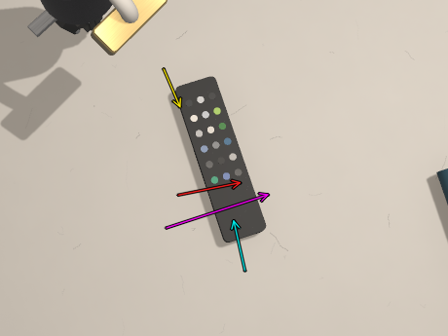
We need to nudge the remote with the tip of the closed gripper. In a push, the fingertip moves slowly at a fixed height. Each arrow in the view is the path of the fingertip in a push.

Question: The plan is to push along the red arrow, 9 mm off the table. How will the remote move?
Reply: It slides, and turns counterclockwise by about 30° (seen from above).

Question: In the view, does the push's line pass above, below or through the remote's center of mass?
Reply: Below it

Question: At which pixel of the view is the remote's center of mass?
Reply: (219, 158)

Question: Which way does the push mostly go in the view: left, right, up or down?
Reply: right

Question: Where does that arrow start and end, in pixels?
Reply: From (178, 195) to (239, 182)
